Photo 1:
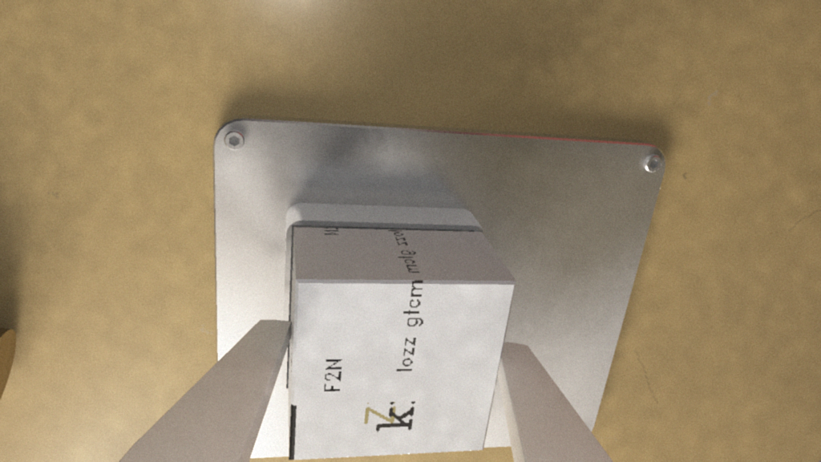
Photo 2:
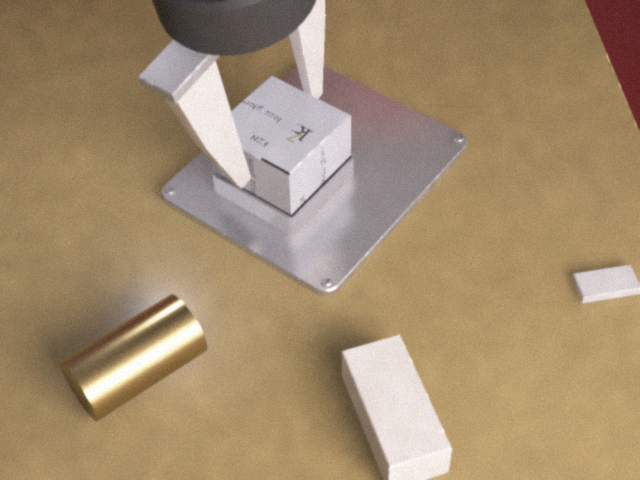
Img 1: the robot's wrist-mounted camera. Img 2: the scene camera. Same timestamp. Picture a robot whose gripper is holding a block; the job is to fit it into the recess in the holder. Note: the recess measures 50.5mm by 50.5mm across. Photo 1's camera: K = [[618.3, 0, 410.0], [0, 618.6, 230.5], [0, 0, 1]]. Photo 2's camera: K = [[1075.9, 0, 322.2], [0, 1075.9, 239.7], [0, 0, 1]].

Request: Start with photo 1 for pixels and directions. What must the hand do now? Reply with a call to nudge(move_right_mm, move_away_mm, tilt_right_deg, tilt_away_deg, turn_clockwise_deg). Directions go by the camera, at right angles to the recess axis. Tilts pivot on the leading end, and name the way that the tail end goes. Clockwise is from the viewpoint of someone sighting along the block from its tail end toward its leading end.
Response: nudge(-0.1, 0.5, 0, 0, 0)

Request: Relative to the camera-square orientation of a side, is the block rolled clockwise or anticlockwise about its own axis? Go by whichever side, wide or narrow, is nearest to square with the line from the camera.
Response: clockwise
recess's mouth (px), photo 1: [381, 311]
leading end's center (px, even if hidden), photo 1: [382, 310]
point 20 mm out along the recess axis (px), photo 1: [392, 353]
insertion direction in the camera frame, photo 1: [-0.17, -0.40, 0.90]
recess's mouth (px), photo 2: [283, 164]
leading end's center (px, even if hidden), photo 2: [282, 163]
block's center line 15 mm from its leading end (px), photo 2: [281, 142]
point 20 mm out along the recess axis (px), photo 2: [281, 136]
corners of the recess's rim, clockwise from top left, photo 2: [212, 173], [275, 115], [352, 156], [292, 217]
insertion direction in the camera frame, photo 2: [0.02, 0.63, 0.77]
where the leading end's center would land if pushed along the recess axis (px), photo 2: [282, 164]
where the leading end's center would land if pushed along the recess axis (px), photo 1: [381, 310]

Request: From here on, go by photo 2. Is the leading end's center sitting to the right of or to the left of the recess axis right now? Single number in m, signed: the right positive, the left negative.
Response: -0.0004

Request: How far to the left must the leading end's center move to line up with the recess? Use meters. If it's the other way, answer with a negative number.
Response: -0.0004
